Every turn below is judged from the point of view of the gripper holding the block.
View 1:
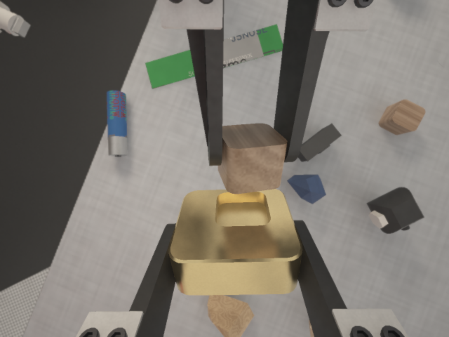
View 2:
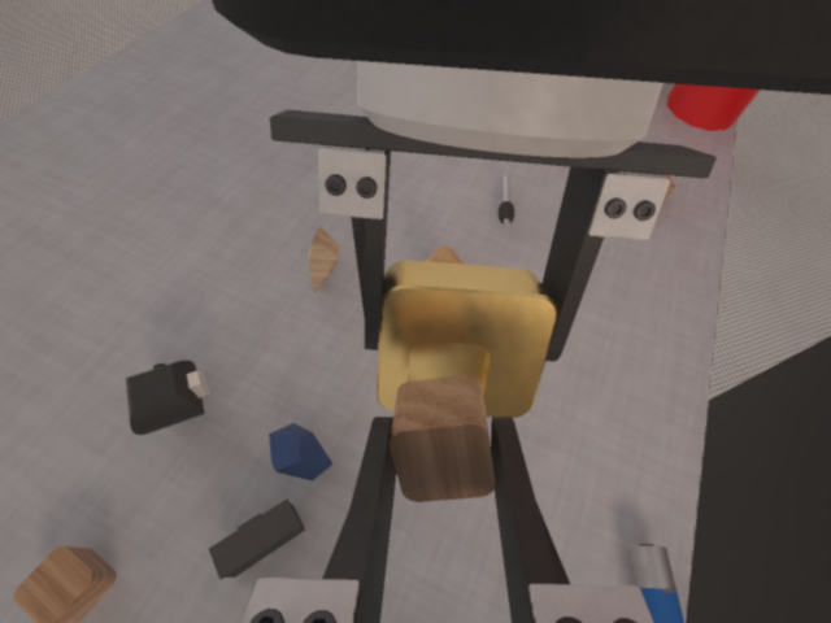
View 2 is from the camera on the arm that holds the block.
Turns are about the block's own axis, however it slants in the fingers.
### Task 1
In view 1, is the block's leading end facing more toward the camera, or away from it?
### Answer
away
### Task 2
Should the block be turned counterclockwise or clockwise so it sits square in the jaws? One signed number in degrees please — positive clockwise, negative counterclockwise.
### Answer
7.1
